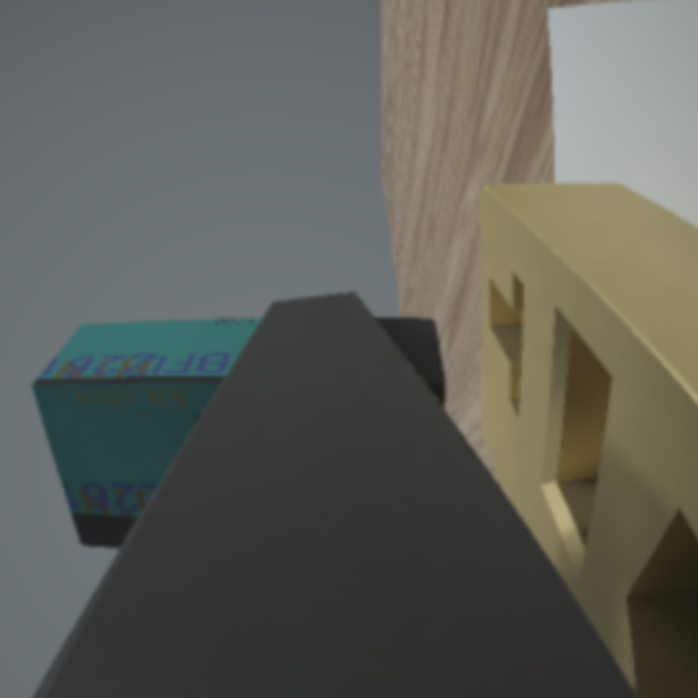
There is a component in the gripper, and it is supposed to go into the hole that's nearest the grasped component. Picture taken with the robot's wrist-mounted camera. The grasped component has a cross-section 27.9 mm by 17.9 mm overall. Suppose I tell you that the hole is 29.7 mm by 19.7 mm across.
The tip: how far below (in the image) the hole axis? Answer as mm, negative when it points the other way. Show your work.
Tip at (435, 440), hole at (570, 440)
Gap along the axis ≈ 21.4 mm
Pushed straight in, it lands at (584, 428)
Its miss has a component of 11.7 px toward the top of the picture
Scale that way ≈ 7.0 px/mm
Offset = 11.7 / 7.0 = 1.7 mm
Answer: -1.7
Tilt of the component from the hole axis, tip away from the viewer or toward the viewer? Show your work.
If it were straight, the component would be seen about 83° from end-on
It's seen about 85° from end-on
Its back end leans 85 - 83 = 2° away from the viewer, so its tip points toward the viewer
Answer: toward
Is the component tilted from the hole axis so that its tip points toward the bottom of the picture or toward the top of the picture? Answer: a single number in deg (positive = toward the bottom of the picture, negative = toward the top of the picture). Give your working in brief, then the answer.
Tip at (435, 440)
50 mm back along its center line: (86, 435)
If it were straight, that would be at (83, 468)
The difference has a component of 33.0 px toward the top of the picture
At about 6.83 px/mm, that's 33.0 / 6.83 = 4.8 mm
Its back end leans asin(4.8 / 50) = 6° that way, so its tip points toward the bottom of the picture
Answer: 6
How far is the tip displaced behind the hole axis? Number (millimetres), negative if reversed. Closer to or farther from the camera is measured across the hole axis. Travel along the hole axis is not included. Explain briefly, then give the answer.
Tip at (435, 440), hole at (570, 440)
Gap along the axis ≈ 21.4 mm
Pushed straight in, it lands at (584, 428)
Its miss has a component of 14.6 px toward the viewer
Scale that way ≈ 2.16 px/mm
Offset = 14.6 / 2.16 = 6.8 mm
Answer: -6.8
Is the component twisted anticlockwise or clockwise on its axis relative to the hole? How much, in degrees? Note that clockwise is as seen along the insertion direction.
2 deg clockwise
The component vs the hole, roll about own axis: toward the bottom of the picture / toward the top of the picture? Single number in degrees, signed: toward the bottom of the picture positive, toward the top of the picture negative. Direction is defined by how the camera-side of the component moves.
2
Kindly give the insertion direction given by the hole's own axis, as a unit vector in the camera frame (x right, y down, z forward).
[0.99, -0.08, -0.13]
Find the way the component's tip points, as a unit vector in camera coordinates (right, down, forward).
[0.99, 0.02, -0.16]
